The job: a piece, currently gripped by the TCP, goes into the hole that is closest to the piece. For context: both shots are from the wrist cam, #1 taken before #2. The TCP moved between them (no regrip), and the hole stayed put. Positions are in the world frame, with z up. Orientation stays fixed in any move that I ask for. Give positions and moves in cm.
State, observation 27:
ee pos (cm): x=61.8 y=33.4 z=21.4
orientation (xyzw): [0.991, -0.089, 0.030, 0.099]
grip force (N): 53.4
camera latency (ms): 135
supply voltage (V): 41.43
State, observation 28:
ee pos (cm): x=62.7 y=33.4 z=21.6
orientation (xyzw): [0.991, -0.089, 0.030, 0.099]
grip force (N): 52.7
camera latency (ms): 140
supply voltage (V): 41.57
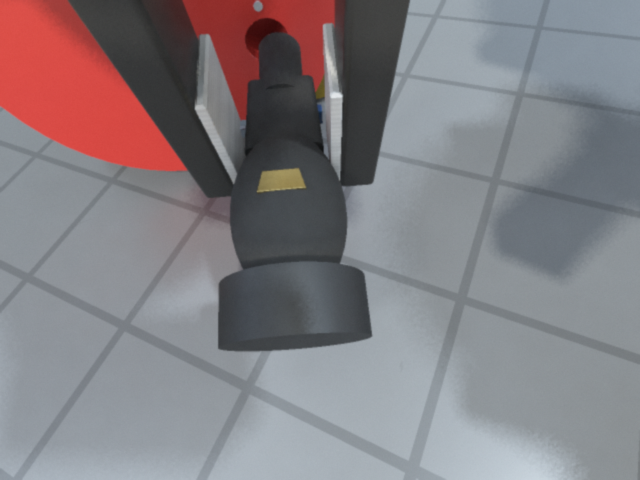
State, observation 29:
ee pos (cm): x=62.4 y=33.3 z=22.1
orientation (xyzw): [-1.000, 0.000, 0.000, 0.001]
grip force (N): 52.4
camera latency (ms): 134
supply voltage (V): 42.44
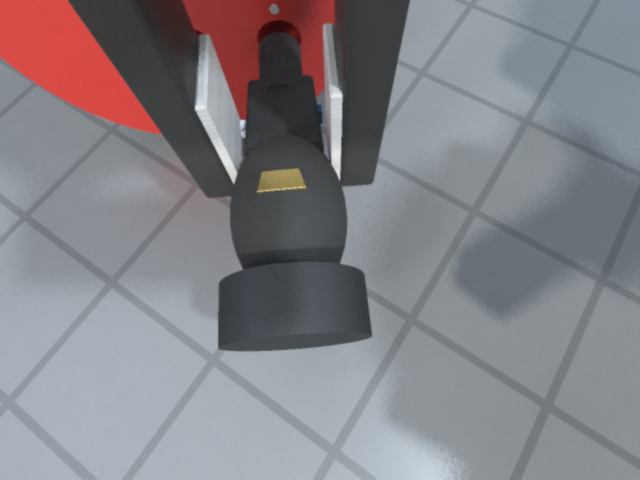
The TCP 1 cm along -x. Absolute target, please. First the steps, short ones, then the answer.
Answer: Now at x=62.4 y=33.3 z=22.1
Move by x=-1.0 y=0.0 z=0.0
x: 62.4 - 1.0 = 61.4
y: 33.3 + 0.0 = 33.3
z: 22.1 + 0.0 = 22.1
So: x=61.4 y=33.3 z=22.1

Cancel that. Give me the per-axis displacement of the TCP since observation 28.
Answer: x=-0.3 y=-0.1 z=0.5

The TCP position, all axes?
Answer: x=62.4 y=33.3 z=22.1
